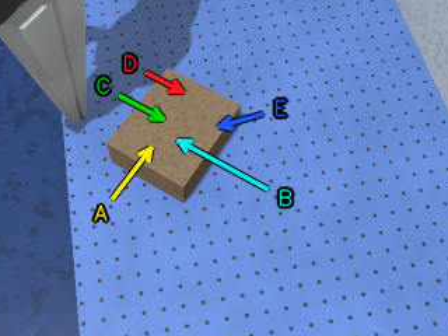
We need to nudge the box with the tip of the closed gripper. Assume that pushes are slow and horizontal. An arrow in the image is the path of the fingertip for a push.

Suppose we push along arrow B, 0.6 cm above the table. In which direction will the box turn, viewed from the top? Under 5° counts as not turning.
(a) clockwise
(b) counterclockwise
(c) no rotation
c
